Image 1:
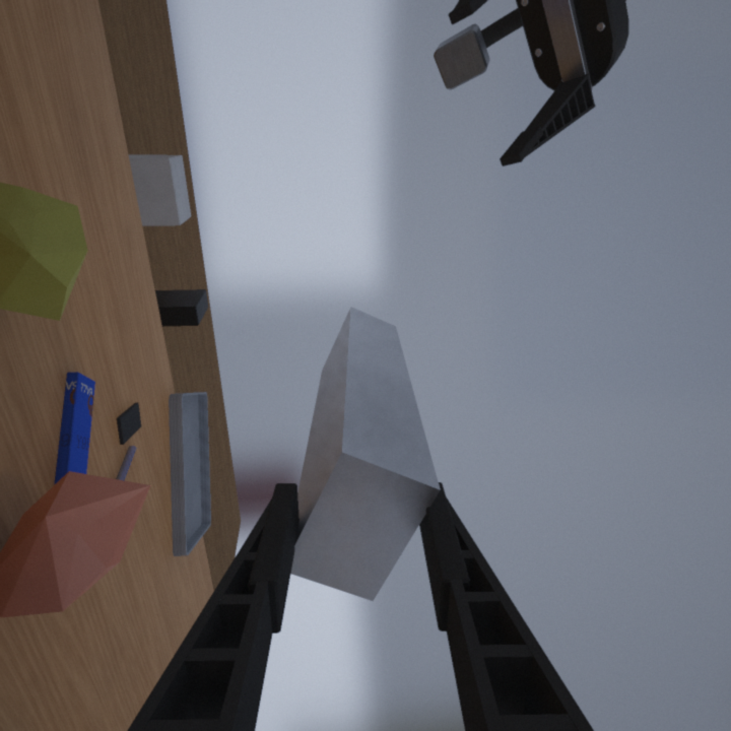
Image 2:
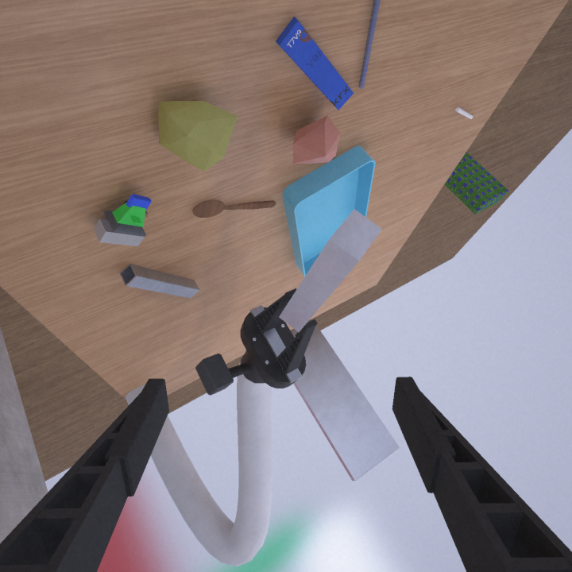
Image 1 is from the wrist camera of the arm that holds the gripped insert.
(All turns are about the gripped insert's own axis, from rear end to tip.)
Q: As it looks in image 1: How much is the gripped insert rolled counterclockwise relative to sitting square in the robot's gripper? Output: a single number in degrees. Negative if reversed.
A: -24.4
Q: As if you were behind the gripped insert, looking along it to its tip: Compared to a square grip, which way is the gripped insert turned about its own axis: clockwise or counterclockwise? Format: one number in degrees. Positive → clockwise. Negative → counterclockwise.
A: 24.4
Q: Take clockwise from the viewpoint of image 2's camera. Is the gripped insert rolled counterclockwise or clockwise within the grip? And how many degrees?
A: counterclockwise, 24.4°
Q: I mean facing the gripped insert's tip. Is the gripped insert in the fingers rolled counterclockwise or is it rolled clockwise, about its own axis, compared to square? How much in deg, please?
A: counterclockwise, 24.4°
